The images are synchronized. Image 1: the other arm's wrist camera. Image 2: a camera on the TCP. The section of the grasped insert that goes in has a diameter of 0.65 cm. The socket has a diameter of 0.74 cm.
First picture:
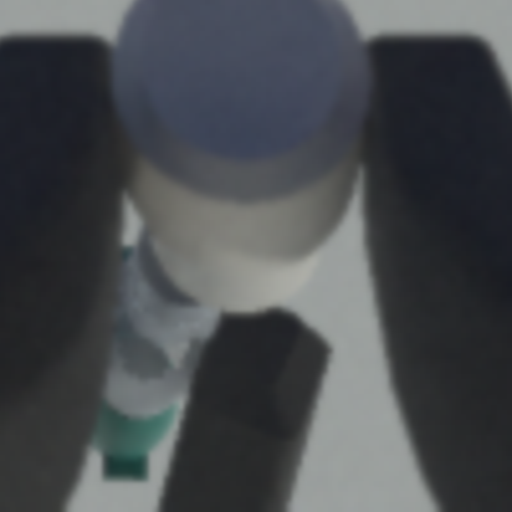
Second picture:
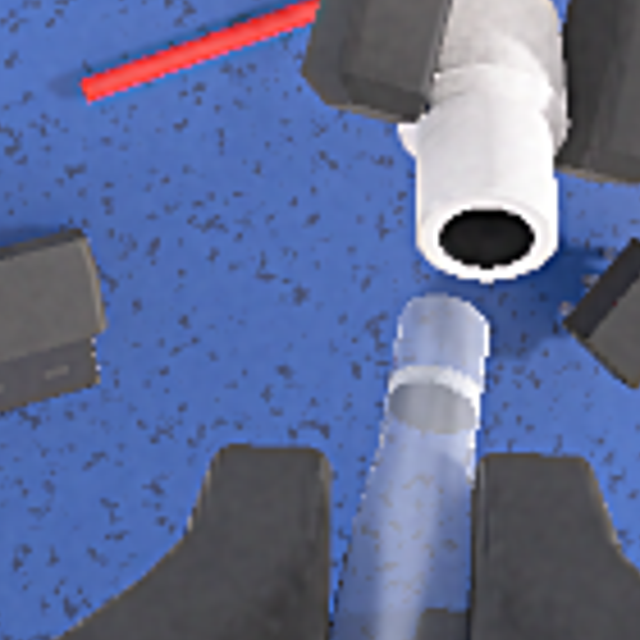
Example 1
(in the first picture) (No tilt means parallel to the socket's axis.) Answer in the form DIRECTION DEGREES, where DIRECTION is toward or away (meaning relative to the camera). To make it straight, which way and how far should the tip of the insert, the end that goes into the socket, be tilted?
away 5
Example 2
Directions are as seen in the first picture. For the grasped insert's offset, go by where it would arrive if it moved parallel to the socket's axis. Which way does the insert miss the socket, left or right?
left
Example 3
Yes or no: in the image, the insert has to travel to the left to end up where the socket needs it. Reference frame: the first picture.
No
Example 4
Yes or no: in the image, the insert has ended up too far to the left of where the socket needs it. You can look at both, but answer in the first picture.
Yes
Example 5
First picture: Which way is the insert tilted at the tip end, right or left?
Right
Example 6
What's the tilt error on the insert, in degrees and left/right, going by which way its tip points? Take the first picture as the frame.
6° right
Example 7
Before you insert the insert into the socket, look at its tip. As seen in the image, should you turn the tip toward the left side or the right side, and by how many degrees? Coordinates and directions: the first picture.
The left side, 6 degrees
